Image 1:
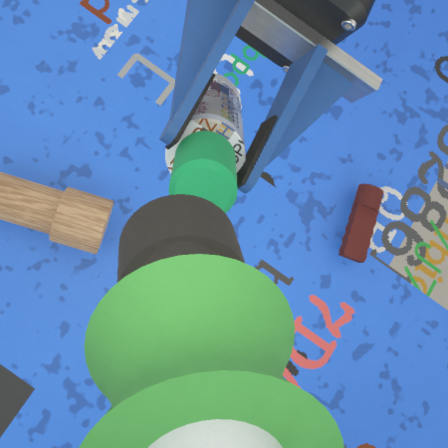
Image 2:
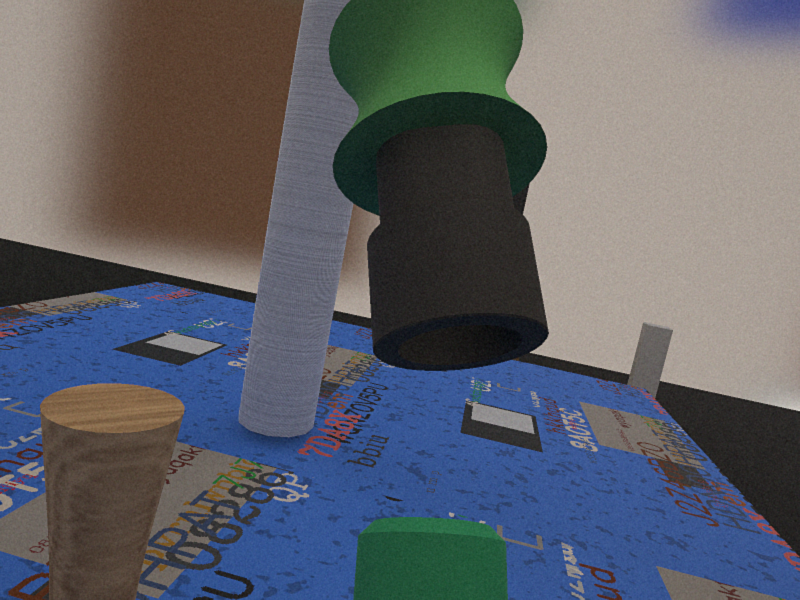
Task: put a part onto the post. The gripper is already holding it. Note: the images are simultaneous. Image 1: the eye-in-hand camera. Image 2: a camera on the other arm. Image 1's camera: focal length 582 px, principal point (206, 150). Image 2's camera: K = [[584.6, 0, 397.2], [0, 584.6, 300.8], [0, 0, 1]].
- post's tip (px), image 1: (202, 193)
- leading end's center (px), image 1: (178, 246)
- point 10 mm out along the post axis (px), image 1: (201, 209)
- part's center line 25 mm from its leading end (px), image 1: (186, 308)
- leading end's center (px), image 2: (460, 346)
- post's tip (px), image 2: (431, 525)
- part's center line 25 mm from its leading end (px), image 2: (445, 218)
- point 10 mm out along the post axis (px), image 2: (433, 453)
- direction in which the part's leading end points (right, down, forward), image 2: [0.07, 0.92, -0.38]
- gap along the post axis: 28.8 mm
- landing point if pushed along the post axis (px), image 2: (459, 529)
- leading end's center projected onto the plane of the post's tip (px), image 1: (184, 194)
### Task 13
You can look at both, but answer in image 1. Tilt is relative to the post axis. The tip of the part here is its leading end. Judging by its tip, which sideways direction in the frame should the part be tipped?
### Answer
Right
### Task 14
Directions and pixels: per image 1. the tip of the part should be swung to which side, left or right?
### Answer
right
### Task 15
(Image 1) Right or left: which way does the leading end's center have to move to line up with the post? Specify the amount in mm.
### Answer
5.3 mm right
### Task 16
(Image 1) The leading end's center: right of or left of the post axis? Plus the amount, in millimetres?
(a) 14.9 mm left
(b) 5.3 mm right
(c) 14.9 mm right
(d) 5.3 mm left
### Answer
d
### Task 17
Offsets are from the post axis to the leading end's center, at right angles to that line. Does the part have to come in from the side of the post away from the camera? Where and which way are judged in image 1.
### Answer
Yes
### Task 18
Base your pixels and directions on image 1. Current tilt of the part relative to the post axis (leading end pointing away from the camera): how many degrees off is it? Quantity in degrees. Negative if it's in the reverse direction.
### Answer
+1.0
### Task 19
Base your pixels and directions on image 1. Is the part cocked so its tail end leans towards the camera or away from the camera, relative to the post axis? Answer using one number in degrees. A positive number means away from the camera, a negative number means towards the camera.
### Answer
-1.0
